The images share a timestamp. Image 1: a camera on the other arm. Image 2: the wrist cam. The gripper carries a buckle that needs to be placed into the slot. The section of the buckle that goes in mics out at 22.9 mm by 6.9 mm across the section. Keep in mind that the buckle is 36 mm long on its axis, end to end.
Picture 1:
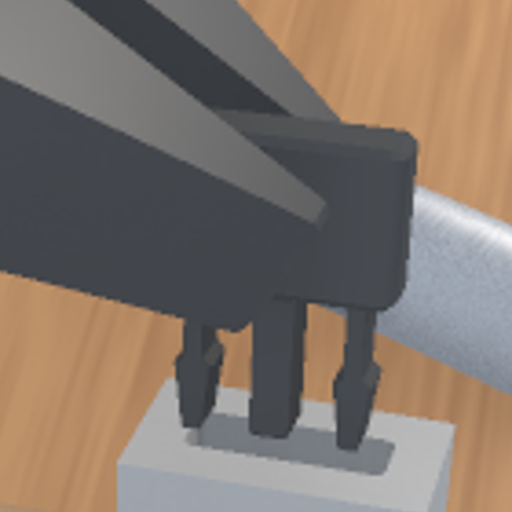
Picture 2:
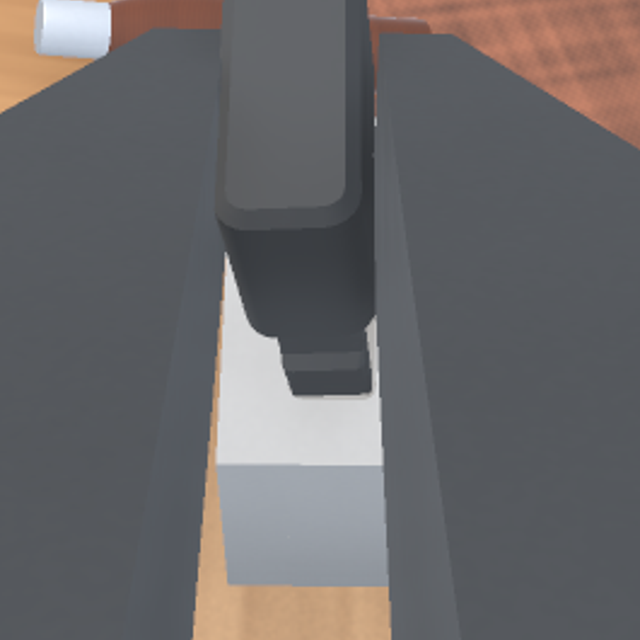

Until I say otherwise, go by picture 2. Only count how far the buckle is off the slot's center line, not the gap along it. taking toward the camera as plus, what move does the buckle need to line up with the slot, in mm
-1.8 mm
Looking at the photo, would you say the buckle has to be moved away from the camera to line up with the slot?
Yes
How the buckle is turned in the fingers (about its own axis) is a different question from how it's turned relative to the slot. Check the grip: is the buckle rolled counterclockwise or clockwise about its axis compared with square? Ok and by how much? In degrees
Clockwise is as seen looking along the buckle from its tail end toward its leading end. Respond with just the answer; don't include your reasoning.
0°
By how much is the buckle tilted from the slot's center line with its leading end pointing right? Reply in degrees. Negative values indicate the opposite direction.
6
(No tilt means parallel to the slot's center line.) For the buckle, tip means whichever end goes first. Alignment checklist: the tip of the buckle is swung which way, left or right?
right
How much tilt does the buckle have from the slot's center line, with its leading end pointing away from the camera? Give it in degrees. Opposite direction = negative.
1
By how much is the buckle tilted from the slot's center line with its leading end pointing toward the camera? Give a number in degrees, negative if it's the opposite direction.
-1
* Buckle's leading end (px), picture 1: (274, 426)
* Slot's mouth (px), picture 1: (289, 442)
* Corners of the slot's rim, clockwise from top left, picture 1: (200, 410), (396, 441), (383, 477), (181, 443)
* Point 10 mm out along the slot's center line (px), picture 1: (293, 368)
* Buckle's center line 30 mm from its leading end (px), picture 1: (288, 177)
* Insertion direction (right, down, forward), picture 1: [-0.09, 0.79, 0.60]
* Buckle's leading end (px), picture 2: (332, 287)
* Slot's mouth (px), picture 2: (332, 278)
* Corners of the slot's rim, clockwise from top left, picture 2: (292, 167), (373, 169), (376, 400), (287, 399)
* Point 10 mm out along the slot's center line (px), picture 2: (335, 222)
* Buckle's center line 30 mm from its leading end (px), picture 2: (297, 97)
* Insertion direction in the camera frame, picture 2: [-0.04, 0.55, 0.83]
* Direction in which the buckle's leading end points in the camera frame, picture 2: [0.08, 0.53, 0.84]
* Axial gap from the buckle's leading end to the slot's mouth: 1.8 mm
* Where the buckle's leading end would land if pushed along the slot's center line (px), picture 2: (331, 296)
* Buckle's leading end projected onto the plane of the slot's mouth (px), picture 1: (274, 439)
